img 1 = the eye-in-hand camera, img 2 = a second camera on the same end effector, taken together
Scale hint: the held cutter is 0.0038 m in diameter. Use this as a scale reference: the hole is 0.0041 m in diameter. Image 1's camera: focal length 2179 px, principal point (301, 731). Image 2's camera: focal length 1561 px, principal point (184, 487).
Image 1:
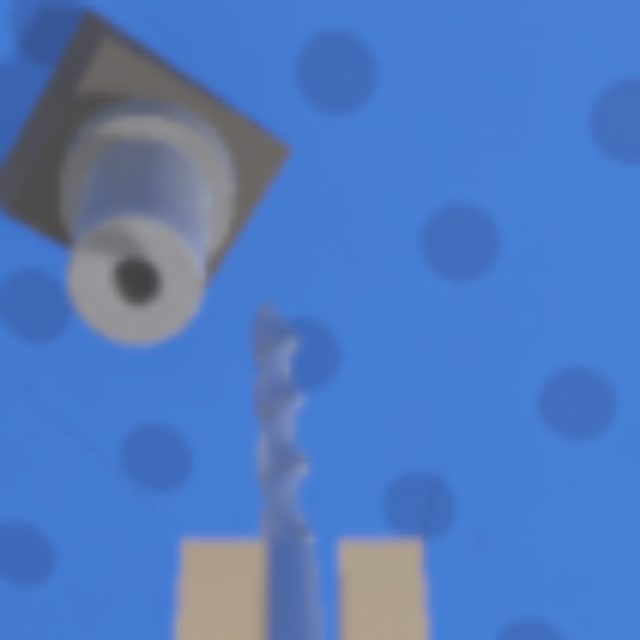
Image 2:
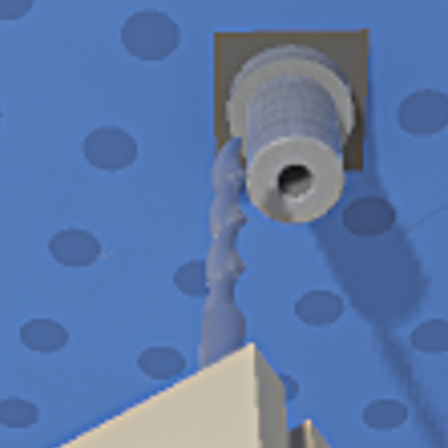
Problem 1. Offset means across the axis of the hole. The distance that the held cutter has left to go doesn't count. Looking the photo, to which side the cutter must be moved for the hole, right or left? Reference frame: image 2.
Right
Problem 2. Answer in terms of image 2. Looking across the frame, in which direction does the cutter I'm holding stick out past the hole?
To the left.
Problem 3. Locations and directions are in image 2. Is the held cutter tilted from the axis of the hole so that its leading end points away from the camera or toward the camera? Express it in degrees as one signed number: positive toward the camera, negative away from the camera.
-1.8
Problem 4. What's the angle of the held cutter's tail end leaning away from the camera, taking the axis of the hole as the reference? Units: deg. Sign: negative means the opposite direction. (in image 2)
-1.8
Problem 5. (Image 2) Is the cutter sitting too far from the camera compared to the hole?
No
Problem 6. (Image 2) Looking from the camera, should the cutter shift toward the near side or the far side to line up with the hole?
Far side
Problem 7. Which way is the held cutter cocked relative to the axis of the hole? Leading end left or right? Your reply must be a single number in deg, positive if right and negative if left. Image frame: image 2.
1.1
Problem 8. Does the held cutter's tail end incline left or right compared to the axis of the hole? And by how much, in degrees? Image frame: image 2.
Left, 1.1°
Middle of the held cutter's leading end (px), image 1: (274, 321)
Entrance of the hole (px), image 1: (134, 283)
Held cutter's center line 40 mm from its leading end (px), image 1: (291, 607)
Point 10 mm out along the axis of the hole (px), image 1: (126, 339)
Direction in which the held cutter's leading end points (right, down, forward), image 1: [-0.04, -0.59, 0.81]
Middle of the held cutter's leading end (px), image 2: (231, 150)
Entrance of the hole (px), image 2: (295, 182)
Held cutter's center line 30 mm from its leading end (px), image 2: (225, 293)
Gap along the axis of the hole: 9.8 mm
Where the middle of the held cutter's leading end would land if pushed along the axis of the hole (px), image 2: (231, 110)
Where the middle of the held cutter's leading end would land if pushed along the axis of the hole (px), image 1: (275, 266)
